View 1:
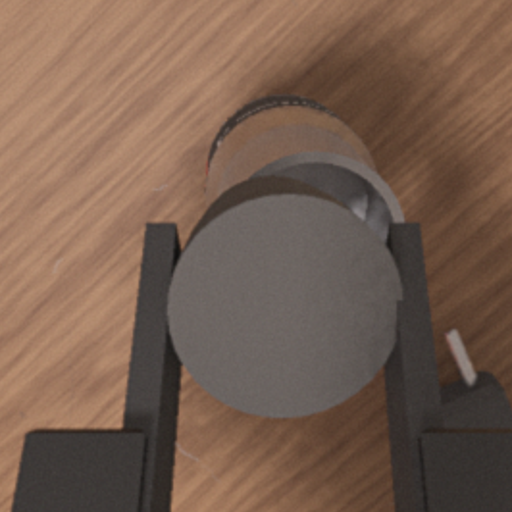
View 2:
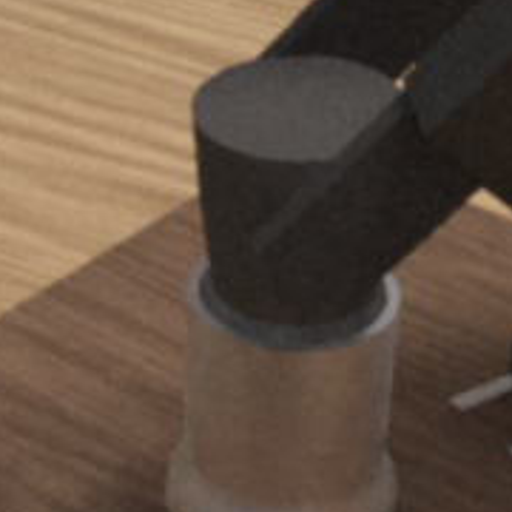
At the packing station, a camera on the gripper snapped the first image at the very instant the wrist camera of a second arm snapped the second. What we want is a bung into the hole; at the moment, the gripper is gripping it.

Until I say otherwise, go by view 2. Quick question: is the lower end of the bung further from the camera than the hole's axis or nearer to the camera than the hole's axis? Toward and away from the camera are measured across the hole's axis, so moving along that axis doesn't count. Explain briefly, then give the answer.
View 2: leading end at (296, 278), hole at (293, 290)
View 1: leading end at (271, 251), hole at (313, 245)
Let g be the gap along the axis, d the offset away from view 2's camera, and s the offset to the right in view 2
s ≈ 0.3 mm
In view 2 it looks 1.9 mm out along the axis: 0.84 g + 0.55 d = 1.9
In view 1 it looks -7.0 mm across the axis (right is positive): 0.83 d - 0.56 s = -7.0
Solving: g = 7.7 mm, d = -8.2 mm
=> nearer
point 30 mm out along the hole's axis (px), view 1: (337, 305)
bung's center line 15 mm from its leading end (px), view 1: (278, 277)
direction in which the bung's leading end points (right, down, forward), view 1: [-0.08, -0.24, 0.97]
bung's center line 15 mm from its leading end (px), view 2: (298, 193)
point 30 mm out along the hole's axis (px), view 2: (303, 122)
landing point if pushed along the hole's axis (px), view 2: (293, 319)
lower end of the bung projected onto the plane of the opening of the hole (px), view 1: (268, 238)
